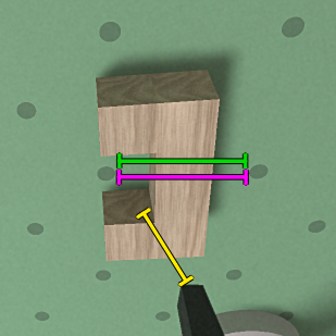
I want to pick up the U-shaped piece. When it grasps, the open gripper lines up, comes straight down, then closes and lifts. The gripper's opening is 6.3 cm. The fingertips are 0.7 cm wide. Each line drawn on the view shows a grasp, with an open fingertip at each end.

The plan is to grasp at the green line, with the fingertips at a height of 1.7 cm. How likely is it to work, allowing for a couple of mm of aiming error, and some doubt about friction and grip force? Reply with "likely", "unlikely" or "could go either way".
likely
